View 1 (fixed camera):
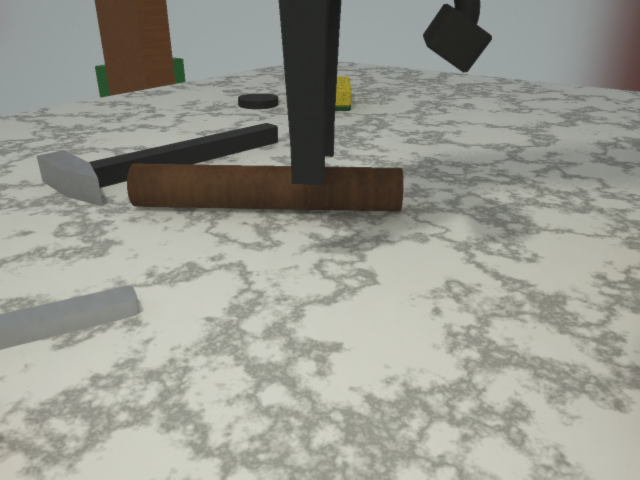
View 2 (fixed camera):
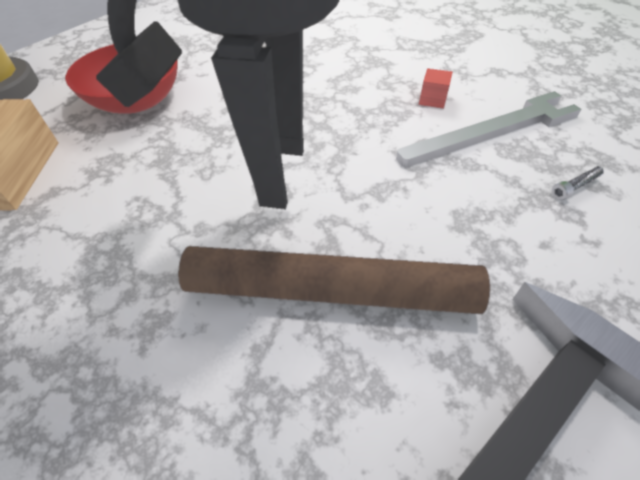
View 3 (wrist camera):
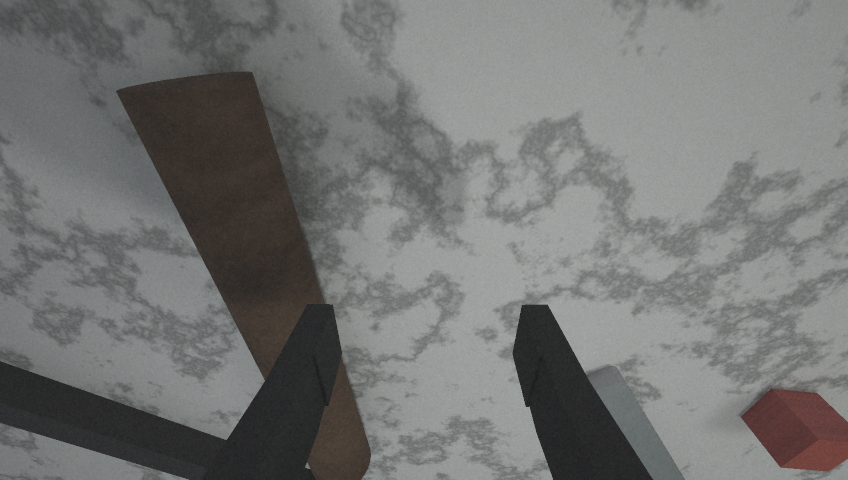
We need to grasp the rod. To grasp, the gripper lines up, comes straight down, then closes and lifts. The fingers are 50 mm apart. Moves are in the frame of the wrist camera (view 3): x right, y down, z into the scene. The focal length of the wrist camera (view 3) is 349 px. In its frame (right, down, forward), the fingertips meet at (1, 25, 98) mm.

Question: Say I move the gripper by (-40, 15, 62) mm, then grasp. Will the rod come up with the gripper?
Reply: No.

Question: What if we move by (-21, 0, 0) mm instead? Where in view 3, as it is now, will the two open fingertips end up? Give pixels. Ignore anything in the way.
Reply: (261, 329) and (439, 330)

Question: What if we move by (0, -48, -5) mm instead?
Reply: (333, 153) and (521, 153)
